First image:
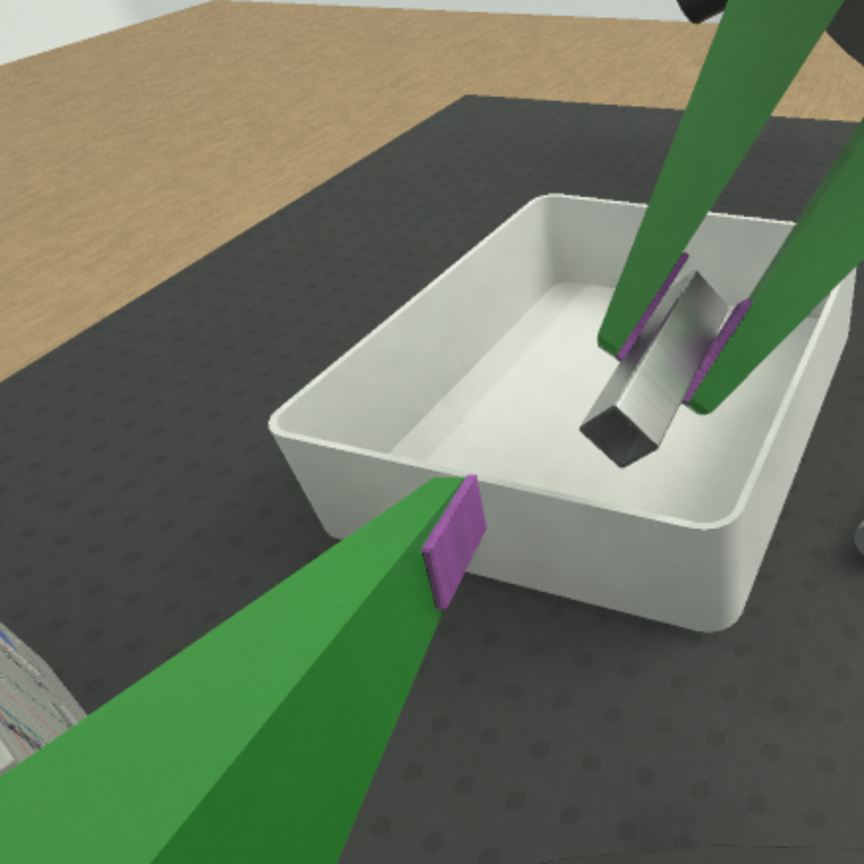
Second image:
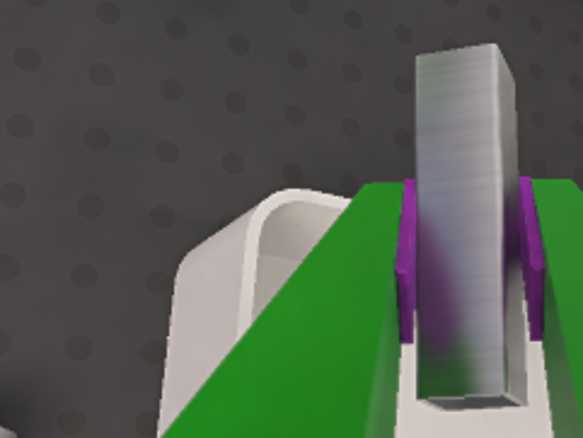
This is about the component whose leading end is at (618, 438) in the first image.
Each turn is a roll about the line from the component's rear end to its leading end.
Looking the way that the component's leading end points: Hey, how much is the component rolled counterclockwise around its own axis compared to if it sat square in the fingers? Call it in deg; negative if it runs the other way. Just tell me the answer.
15.1
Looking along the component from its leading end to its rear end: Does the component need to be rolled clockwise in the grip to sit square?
No
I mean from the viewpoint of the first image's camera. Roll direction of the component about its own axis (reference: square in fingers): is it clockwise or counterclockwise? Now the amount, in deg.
Clockwise, 15.1°
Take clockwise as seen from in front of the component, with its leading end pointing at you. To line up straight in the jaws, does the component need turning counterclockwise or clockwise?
Counterclockwise
